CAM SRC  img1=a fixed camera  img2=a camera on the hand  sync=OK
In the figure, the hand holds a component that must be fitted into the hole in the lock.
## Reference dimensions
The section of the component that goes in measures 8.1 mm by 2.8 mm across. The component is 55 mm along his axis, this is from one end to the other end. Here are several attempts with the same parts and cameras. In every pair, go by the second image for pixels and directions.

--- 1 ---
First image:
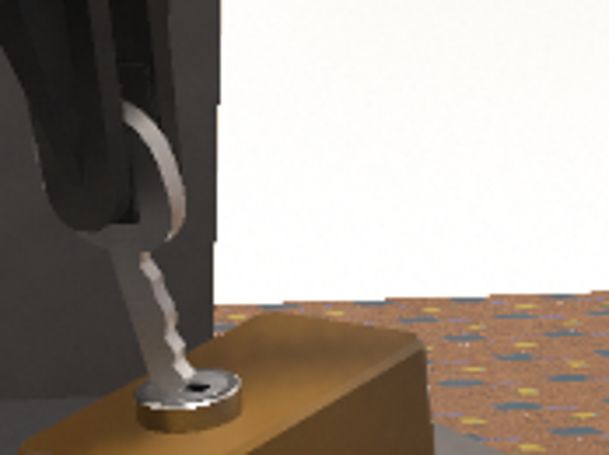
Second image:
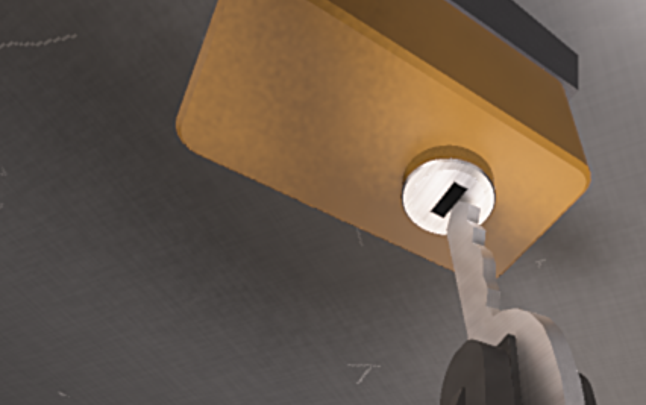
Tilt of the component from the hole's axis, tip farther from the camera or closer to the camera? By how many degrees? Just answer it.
Closer, 8°
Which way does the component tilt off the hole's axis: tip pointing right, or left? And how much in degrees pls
Left, 8°
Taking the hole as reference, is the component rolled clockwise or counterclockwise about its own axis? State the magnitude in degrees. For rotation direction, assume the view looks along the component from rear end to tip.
0°
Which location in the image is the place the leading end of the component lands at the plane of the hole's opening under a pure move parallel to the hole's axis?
(460, 205)
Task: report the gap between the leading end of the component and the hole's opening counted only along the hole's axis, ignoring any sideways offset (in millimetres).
0.5 mm

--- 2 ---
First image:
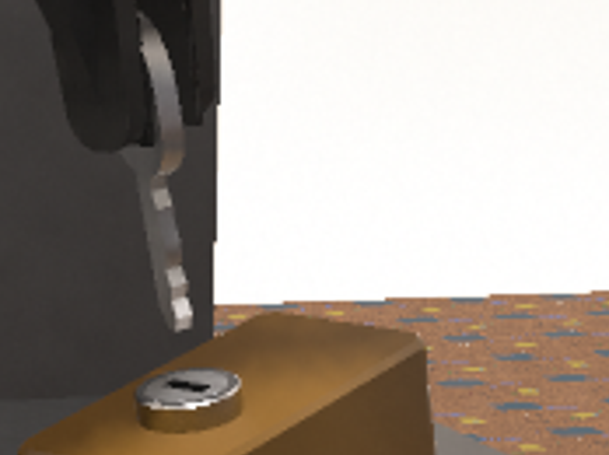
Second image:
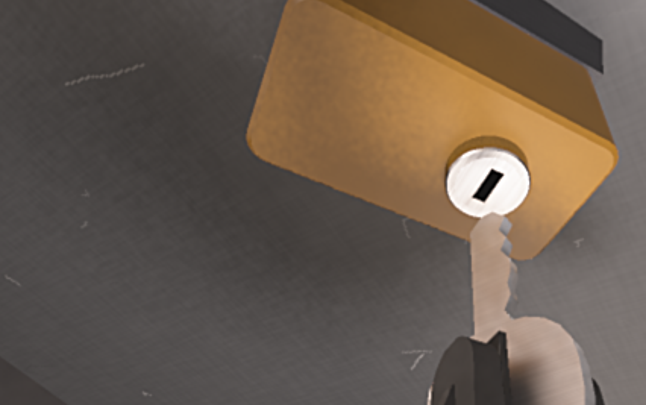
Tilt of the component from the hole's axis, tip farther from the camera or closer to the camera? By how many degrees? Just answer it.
Closer, 3°
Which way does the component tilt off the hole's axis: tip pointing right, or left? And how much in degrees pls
0°
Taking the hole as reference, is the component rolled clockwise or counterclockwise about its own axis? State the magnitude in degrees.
Clockwise, 28°
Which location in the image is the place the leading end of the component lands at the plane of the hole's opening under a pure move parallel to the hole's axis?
(488, 185)
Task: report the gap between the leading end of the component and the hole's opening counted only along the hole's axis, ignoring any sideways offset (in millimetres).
10.6 mm

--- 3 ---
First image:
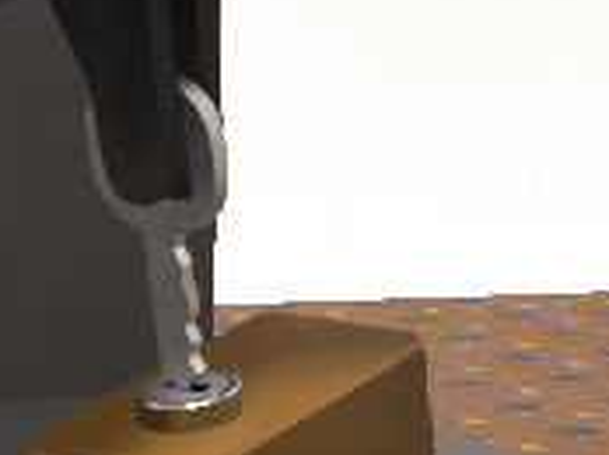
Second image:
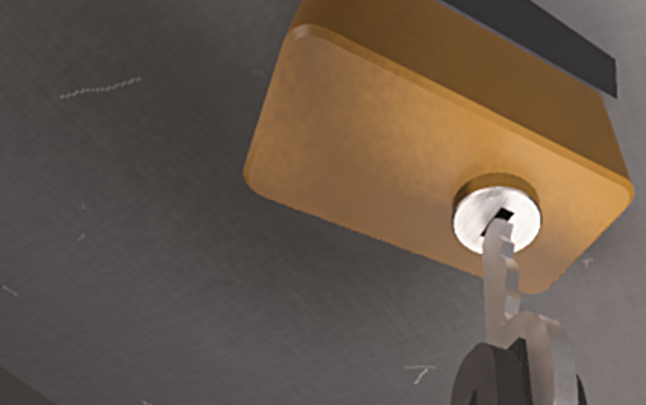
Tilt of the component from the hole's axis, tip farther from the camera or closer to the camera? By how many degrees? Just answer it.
0°
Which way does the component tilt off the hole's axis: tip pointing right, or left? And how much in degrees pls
0°
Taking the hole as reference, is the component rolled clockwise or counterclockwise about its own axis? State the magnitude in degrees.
0°
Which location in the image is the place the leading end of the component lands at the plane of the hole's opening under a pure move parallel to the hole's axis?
(497, 224)
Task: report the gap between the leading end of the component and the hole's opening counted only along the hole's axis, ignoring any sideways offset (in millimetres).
0.2 mm

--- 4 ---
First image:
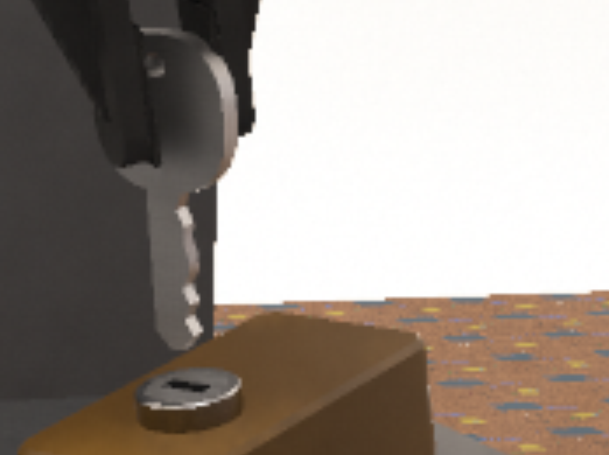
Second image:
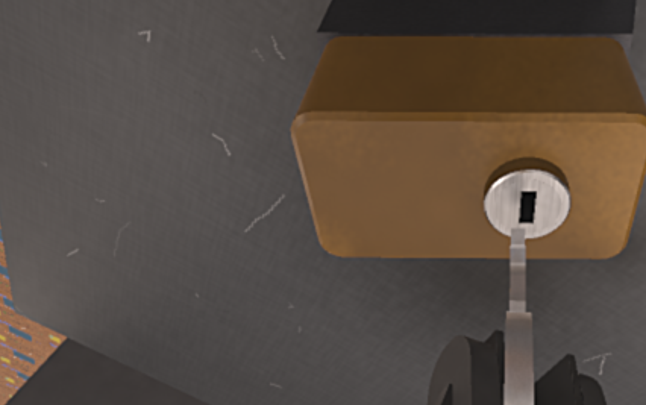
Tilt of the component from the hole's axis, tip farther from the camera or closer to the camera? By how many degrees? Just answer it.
Farther, 2°
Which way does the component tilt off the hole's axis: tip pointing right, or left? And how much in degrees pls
Right, 3°
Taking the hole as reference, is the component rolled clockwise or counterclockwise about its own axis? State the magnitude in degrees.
Counterclockwise, 2°
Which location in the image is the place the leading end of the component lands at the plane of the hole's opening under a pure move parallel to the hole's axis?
(516, 215)
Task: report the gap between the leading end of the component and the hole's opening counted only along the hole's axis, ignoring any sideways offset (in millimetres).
6.0 mm
